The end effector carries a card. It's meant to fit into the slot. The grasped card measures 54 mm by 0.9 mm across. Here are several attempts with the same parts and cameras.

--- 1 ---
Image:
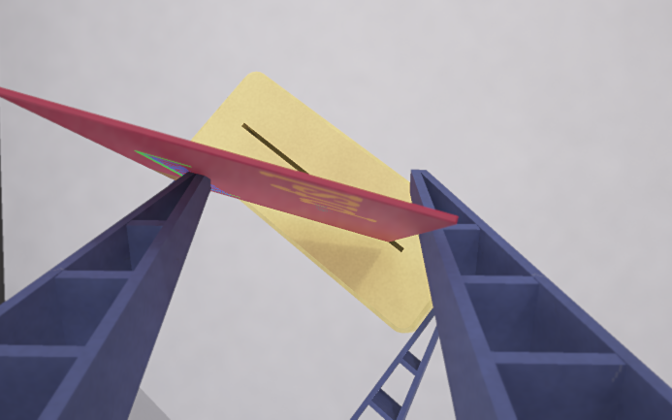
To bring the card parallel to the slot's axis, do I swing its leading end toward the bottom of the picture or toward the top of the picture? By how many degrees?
Down, 6°
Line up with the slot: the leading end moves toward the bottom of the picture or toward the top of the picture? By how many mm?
Up, 7.8 mm
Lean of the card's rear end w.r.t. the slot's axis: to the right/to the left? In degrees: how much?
Right, 9°
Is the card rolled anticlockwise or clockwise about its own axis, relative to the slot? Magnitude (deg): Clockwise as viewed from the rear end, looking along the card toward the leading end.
Anticlockwise, 23°
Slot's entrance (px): (318,184)
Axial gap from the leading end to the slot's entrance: 7.3 mm

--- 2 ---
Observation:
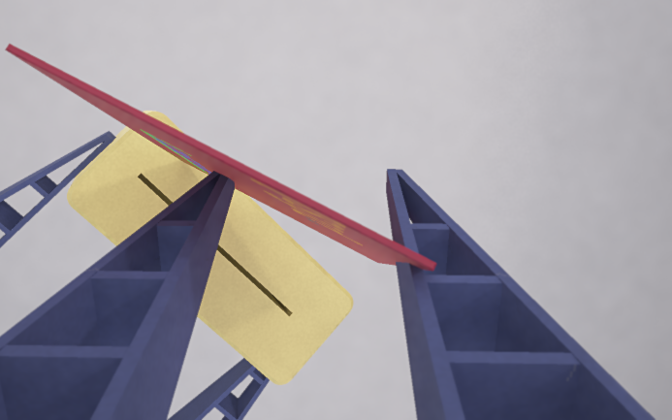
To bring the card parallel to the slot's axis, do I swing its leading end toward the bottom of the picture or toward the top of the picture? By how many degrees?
Up, 14°
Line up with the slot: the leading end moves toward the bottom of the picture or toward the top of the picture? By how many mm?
Down, 10.8 mm
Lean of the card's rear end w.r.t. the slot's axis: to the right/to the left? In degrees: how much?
Left, 19°
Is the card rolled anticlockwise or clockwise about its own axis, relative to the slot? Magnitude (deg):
Anticlockwise, 16°
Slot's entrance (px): (218,247)
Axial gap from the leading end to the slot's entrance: 10.7 mm

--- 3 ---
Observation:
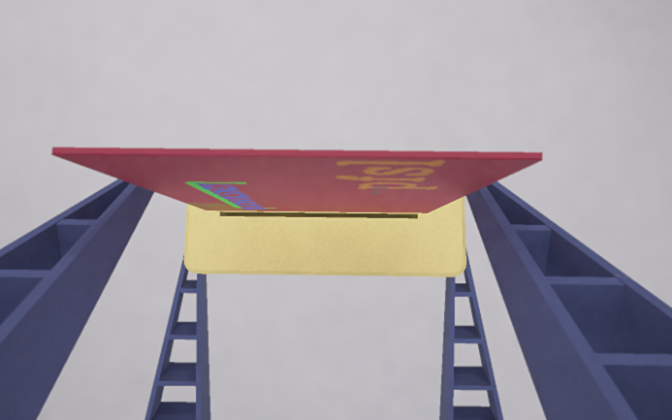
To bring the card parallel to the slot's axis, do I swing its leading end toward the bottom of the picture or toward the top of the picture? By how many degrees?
0°
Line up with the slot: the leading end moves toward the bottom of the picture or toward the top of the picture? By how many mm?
0.0 mm
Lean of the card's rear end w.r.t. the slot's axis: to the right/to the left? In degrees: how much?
0°
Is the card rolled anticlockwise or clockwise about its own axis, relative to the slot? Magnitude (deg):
0°
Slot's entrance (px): (318,215)
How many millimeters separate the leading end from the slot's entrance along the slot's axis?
Can't tell exactly from nearly end-on: roughly 5 to 23 mm. A look from the side would settle it.

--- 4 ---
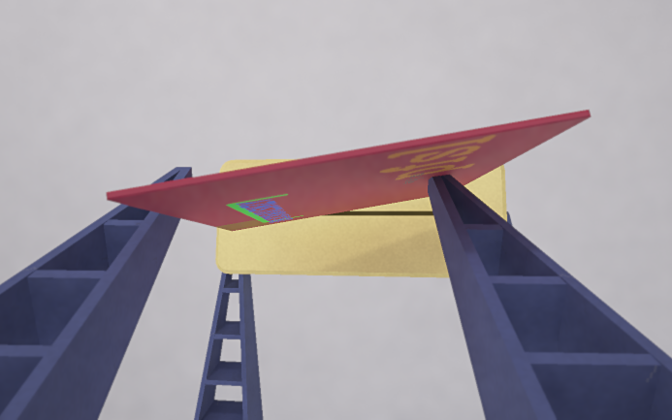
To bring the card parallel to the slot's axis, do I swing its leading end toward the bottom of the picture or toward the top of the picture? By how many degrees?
0°
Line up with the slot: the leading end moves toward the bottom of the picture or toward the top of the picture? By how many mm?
0.0 mm
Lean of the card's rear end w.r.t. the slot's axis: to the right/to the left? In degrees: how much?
Right, 10°
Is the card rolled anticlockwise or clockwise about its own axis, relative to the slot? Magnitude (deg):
Anticlockwise, 10°
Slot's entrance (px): (348,213)
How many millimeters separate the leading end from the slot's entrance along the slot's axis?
Can't tell exactly from nearly end-on: roughly 0 to 16 mm. A look from the side would settle it.

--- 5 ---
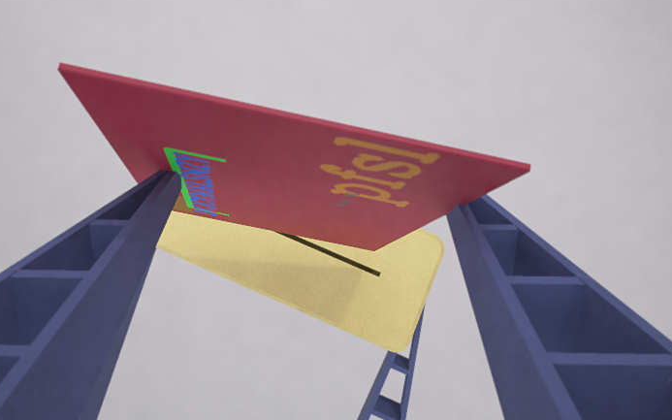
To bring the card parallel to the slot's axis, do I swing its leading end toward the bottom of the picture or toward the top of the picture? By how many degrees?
Up, 6°
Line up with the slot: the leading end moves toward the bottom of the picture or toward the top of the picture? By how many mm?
Down, 0.6 mm
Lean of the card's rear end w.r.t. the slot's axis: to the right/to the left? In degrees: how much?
Right, 9°
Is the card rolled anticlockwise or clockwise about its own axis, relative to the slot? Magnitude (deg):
Anticlockwise, 12°
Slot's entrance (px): (281,232)
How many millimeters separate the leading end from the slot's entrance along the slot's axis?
Can't tell exactly from nearly end-on: roughly 0 to 13 mm. A look from the side would settle it.

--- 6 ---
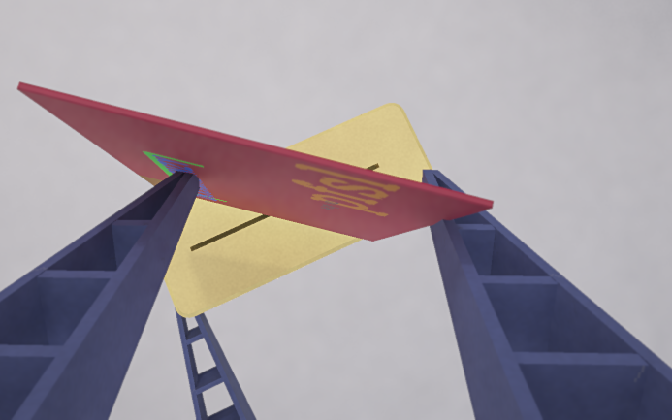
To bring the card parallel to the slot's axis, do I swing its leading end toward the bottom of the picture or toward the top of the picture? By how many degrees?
Up, 1°
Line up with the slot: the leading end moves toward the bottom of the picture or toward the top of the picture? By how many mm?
Up, 2.7 mm
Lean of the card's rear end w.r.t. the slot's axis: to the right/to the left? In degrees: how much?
Right, 4°
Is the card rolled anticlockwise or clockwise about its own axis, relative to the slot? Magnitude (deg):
Clockwise, 38°
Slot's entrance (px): (286,206)
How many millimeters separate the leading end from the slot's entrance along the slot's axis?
Can't tell exactly from nearly end-on: roughly 0 to 17 mm. A look from the side would settle it.

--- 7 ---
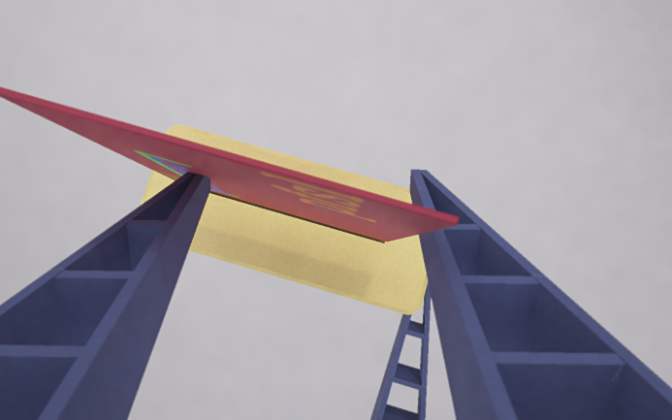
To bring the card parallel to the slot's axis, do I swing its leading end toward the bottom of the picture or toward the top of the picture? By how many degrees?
0°
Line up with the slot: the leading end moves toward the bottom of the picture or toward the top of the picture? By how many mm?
0.0 mm
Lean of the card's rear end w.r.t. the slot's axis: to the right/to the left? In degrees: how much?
0°
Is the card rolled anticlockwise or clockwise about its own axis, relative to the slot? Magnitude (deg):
0°
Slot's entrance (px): (283,211)
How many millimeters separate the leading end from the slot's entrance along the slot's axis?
Can't tell exactly from nearly end-on: roughly 0 to 13 mm. A look from the side would settle it.

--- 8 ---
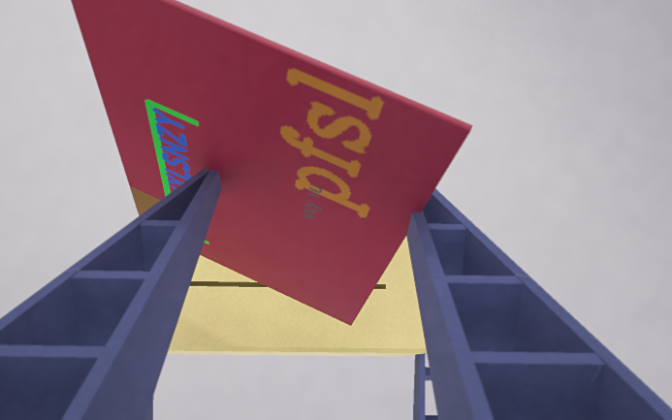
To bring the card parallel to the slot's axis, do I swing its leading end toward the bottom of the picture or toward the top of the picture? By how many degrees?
Up, 10°
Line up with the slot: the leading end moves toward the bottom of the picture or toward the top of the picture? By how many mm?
Down, 0.4 mm
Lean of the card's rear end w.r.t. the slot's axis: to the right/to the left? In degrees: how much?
Right, 4°
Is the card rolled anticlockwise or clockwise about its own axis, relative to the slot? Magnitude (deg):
Clockwise, 24°
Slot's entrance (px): (280,285)
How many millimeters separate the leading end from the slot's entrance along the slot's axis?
Can't tell exactly from nearly end-on: roughly 1 to 19 mm. A look from the side would settle it.
